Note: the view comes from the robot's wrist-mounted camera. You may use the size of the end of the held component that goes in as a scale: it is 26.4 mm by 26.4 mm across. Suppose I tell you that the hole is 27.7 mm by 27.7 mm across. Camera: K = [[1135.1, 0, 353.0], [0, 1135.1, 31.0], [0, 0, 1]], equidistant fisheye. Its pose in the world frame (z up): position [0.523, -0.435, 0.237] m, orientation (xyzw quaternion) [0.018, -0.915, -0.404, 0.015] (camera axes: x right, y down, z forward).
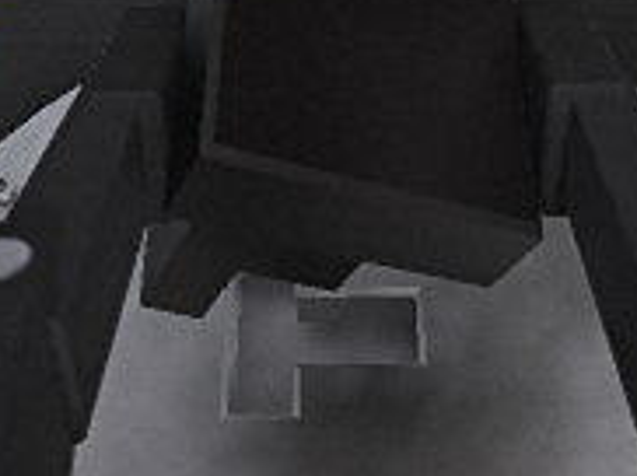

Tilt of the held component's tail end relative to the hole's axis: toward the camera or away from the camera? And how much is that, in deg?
4.3° toward
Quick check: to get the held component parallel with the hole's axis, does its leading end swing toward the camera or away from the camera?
Toward
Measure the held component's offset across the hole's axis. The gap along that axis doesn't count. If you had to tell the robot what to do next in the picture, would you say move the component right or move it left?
I'd say move it right.
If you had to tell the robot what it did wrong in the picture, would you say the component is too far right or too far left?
I'd say it's too far left.
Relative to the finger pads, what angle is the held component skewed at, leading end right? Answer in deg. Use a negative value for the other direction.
-25.1
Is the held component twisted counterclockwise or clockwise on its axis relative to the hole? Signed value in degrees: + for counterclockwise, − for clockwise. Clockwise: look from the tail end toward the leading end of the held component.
0.0
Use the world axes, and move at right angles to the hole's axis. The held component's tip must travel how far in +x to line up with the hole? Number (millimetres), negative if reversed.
-9.8
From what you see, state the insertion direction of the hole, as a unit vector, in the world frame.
[-0.06, 1.00, 0.00]
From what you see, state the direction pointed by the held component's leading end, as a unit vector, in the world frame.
[0.37, 0.93, -0.02]
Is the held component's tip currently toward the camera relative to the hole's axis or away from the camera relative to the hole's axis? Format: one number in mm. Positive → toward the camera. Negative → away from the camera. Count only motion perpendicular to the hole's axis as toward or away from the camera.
-2.6
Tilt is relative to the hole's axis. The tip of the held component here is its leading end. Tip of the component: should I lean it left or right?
Right.
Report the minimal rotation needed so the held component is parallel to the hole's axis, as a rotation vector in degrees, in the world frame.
[1, 0, 25]
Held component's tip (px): [243, 238]
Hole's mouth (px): [323, 327]
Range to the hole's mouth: 17.0 cm
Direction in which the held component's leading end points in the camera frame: [-0.41, 0.61, 0.68]
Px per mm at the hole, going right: 6.7
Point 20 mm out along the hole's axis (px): [318, 258]
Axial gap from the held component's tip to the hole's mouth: 23.0 mm
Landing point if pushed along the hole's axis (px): [258, 319]
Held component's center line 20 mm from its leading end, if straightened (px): [229, 149]
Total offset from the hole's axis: 9.9 mm
